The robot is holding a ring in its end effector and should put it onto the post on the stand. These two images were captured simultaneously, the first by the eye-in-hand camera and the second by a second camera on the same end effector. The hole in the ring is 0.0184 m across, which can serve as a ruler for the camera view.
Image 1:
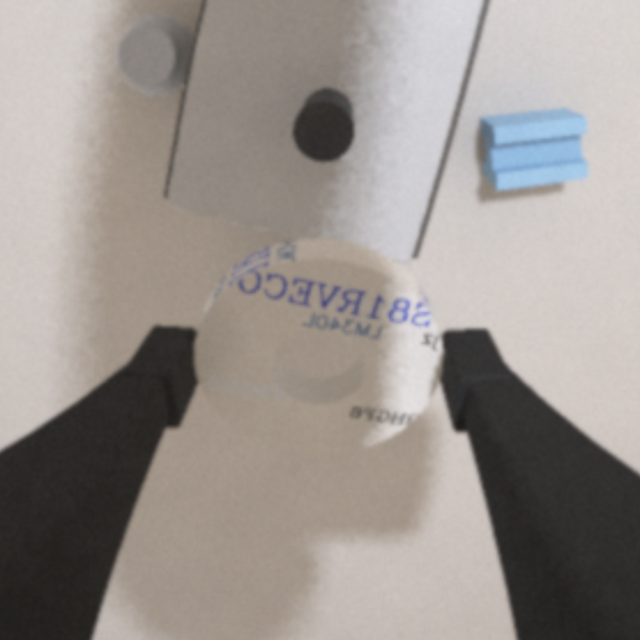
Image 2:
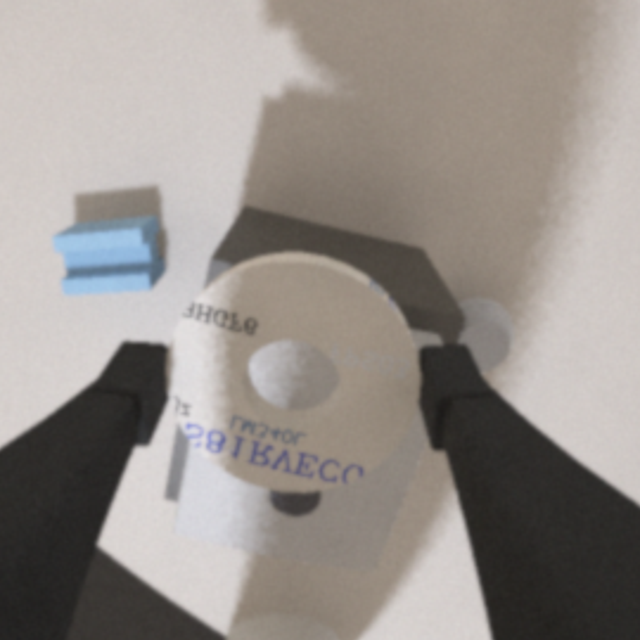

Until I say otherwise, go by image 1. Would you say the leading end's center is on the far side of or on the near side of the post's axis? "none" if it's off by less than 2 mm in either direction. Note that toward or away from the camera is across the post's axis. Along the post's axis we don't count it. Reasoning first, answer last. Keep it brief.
Image 1: leading end at (318, 343), post at (323, 132)
Image 2: leading end at (294, 369), post at (295, 497)
Let g be the gap along the axis, d the offset away from image 1's camera, and s the offset to the right in image 1
s ≈ 3.9 mm
In image 1 it looks 42.0 mm out along the axis: 0.18 g + 0.98 d - 0.09 s = 42.0
In image 2 it looks -25.8 mm out along the axis: 0.62 g - 0.78 d - 0.04 s = -25.8
Solving: g = 10.6 mm, d = 41.3 mm
Final answer: far side

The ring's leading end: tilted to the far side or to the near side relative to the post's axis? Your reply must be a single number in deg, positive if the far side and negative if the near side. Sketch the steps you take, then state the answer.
Leading end at (318, 343)
10 mm back along its center line: (318, 373)
If it were straight, that would be at (316, 369)
The difference has a component of 3.4 px to the far side
At about 4.33 px/mm, that's 3.4 / 4.33 = 0.8 mm
Its tail end leans asin(0.8 / 10) = 5° that way, so its leading end points to the near side
Final answer: -5

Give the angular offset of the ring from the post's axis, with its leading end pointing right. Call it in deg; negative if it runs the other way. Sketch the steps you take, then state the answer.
Leading end at (318, 343)
10 mm back along its center line: (318, 373)
If it were straight, that would be at (316, 369)
The difference has a component of 2.6 px right
At about 5.31 px/mm, that's 2.6 / 5.31 = 0.5 mm
Its tail end leans asin(0.5 / 10) = 3° that way, so its leading end points left
Final answer: -3
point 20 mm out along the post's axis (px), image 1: (319, 153)
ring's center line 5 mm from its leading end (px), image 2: (292, 378)
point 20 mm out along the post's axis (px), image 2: (291, 552)
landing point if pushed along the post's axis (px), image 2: (296, 347)
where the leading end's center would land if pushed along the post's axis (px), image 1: (320, 318)

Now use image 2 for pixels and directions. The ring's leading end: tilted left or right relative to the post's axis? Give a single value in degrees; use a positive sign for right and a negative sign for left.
3

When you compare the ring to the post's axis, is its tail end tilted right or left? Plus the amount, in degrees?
3 deg left
